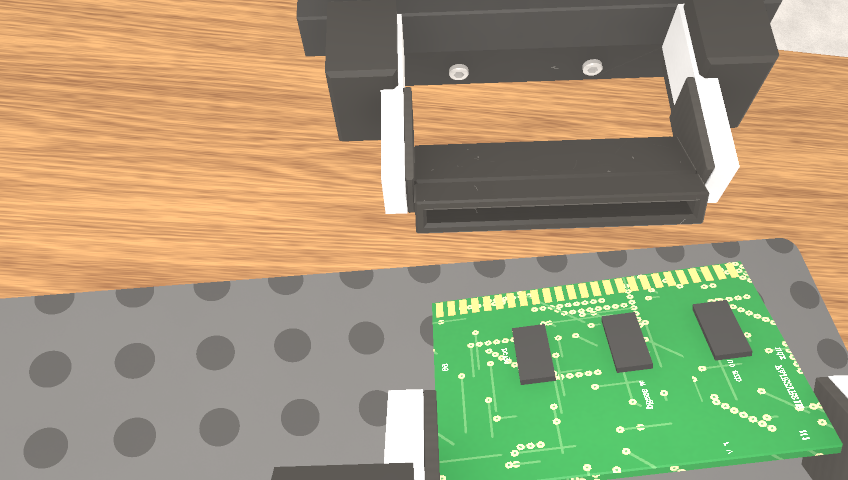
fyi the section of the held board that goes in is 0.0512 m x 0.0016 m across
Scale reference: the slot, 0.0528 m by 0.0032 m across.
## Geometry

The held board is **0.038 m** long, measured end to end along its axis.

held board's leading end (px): [583, 285]
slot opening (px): [560, 214]
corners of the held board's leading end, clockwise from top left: [435, 301], [736, 260], [735, 268], [436, 308]
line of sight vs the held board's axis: 41°
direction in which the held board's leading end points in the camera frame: [-0.01, -0.58, 0.81]
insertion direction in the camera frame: [-0.01, -0.58, 0.81]
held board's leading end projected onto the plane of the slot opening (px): [559, 199]
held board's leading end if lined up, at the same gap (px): [585, 300]
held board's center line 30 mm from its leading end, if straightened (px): [623, 424]
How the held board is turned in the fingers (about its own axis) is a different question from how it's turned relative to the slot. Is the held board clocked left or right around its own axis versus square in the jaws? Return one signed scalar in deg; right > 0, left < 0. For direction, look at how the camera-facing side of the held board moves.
-8
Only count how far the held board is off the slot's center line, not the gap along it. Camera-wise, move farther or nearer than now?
Farther
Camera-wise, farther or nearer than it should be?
Nearer
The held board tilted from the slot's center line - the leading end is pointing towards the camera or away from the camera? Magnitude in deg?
0°
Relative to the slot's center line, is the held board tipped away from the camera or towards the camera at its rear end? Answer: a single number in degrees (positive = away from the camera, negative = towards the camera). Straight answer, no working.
0
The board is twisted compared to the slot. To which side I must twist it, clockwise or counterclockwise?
Clockwise
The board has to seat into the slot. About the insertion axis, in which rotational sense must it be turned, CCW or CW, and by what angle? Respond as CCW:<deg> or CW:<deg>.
CW:8
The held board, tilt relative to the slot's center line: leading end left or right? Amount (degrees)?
0°
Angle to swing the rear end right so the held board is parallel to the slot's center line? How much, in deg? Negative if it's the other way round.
0
